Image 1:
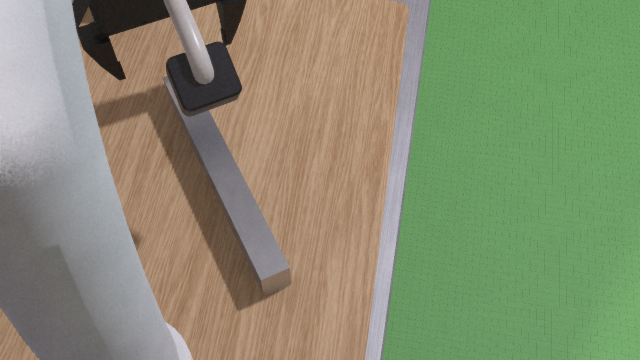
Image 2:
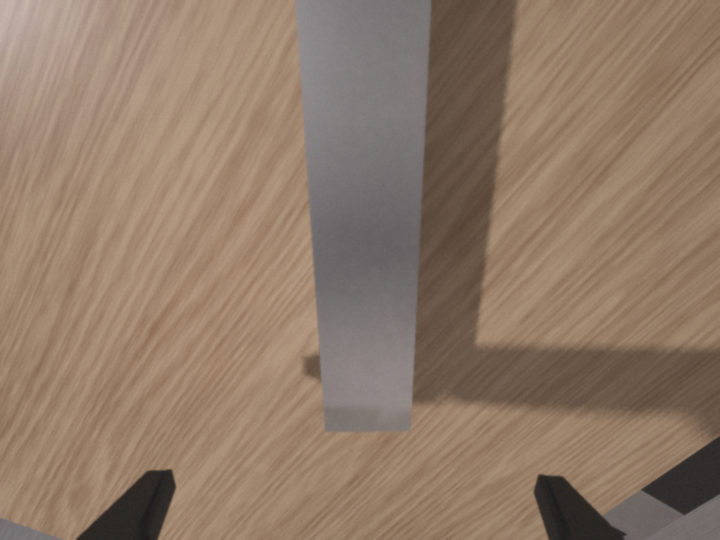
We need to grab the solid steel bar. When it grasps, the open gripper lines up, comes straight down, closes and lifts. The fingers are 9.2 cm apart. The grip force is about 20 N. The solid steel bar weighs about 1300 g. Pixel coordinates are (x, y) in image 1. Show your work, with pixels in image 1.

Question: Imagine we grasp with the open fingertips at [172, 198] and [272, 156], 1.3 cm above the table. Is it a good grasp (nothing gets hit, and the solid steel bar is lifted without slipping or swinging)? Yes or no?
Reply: Way in: clear.
The fingers overlap it by 1.8 cm from their tips.
Width at the pads: 2.4 cm
Once gripped, the pads press on it head-on.
Weight: about 1300 g
Center of mass: [222, 174], 0.1 cm horizontally from the middle of where it's gripped
The pads can hold that.
Answer: Yes
